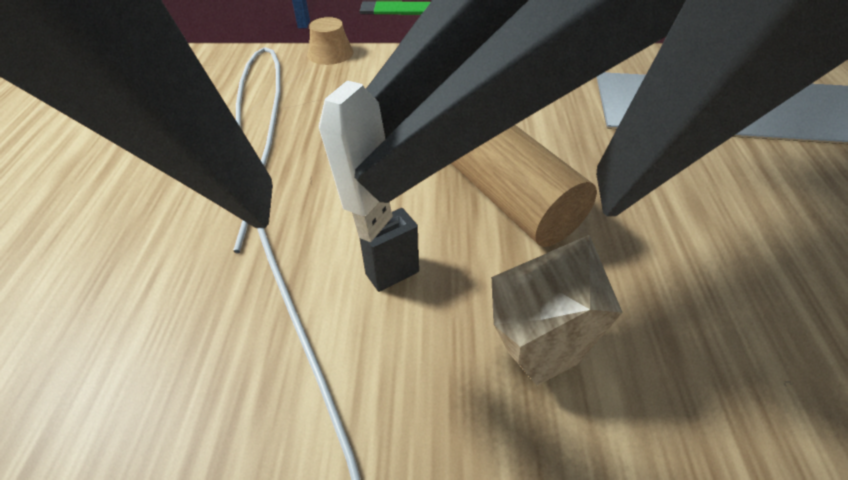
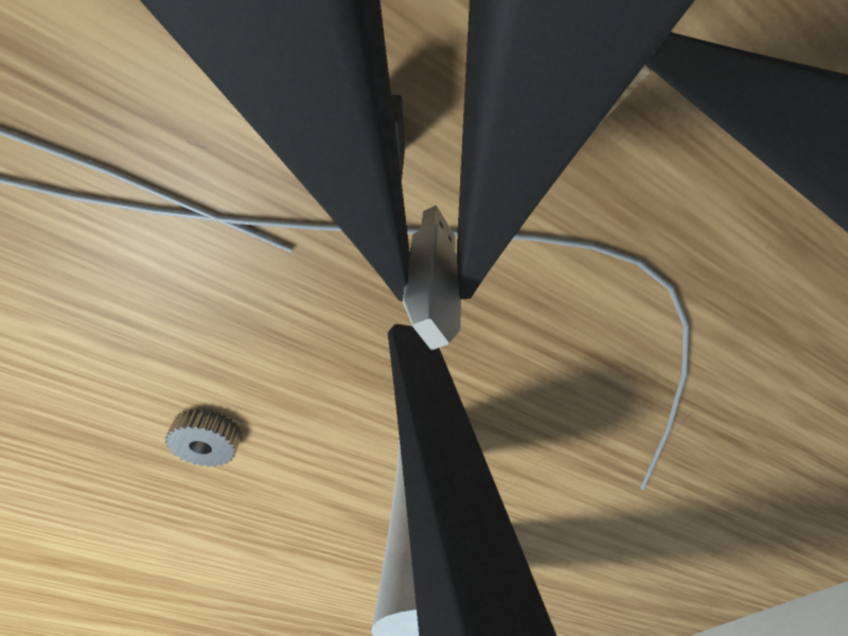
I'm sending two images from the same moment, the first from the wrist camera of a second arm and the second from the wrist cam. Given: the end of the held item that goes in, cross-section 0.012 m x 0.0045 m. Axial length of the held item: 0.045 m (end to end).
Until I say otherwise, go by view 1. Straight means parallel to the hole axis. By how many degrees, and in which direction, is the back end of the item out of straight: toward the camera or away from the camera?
1.5°, away from the camera
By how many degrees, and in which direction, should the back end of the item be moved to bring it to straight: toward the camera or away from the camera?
1.5°, toward the camera
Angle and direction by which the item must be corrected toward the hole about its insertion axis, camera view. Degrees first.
27.3° clockwise
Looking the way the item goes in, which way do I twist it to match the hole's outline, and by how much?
Clockwise, 27.3°
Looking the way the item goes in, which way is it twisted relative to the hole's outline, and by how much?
Counterclockwise, 27.3°
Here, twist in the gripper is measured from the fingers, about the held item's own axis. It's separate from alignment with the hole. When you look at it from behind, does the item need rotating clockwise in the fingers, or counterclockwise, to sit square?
clockwise
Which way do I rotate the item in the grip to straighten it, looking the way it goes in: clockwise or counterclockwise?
clockwise
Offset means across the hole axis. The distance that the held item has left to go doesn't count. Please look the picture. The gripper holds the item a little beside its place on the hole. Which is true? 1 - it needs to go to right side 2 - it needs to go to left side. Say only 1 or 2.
1
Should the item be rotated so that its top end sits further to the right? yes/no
yes
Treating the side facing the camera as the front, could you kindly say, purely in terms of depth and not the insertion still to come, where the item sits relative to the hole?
In front of it
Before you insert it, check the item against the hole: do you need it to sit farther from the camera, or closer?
Farther
